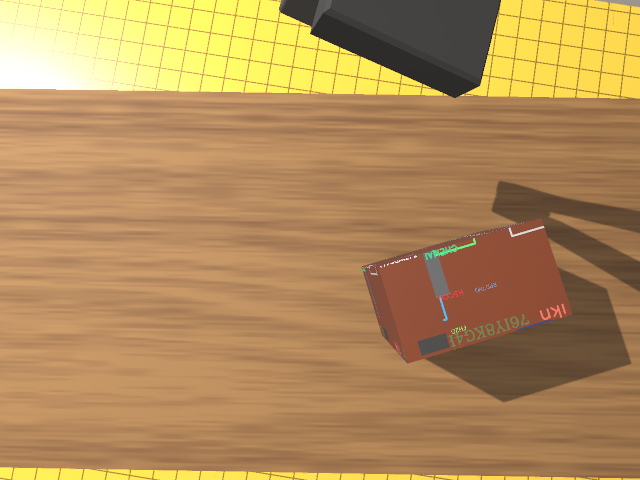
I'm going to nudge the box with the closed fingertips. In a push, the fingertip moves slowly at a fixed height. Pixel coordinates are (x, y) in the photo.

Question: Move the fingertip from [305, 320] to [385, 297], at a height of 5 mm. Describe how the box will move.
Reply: It slides along with almost no turn.
